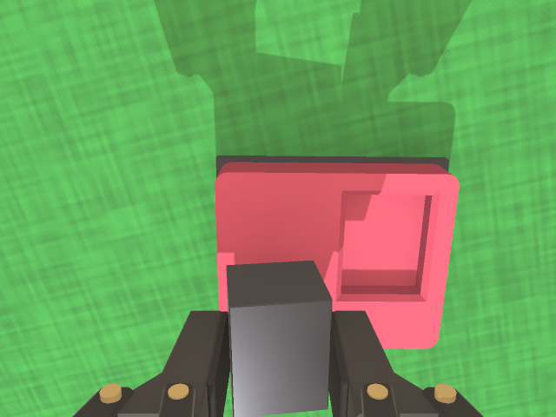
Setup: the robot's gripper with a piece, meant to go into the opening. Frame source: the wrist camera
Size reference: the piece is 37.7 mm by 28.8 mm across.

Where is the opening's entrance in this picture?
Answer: (386, 248)
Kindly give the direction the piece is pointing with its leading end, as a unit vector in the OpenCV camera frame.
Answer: [-0.13, -0.31, 0.94]
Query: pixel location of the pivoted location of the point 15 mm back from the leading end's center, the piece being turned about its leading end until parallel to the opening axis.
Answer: (269, 338)
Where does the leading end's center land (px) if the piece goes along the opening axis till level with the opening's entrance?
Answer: (270, 294)
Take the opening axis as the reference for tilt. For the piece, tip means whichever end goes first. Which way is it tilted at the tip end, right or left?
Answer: left
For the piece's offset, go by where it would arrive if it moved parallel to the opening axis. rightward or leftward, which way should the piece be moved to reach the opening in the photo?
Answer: rightward
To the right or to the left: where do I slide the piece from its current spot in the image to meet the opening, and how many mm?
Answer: To the right, 44 mm
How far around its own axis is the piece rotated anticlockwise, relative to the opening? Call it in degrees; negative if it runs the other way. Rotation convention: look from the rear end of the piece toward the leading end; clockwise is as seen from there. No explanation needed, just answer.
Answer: 0.5
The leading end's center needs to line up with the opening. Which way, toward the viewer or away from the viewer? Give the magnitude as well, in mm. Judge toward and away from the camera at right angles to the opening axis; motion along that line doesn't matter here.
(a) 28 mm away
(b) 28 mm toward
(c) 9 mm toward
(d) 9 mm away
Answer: c
